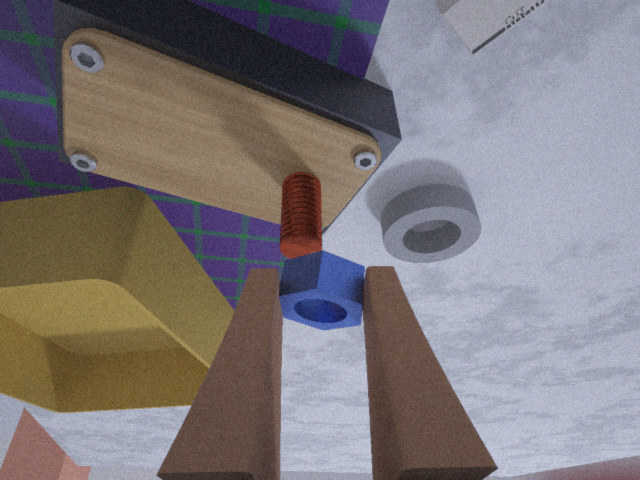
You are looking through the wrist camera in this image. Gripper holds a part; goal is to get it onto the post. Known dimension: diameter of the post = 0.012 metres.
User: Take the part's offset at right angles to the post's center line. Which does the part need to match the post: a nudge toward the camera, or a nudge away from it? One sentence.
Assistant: It needs a nudge away from the camera.
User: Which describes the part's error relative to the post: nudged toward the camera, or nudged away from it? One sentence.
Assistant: It's nudged toward the camera.
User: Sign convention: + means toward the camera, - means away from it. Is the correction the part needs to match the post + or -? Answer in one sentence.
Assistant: The correction is -.
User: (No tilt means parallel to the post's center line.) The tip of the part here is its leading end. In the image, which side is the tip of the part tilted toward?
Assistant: Right
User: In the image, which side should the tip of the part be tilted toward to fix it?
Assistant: Left
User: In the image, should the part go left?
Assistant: Yes
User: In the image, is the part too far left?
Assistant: No
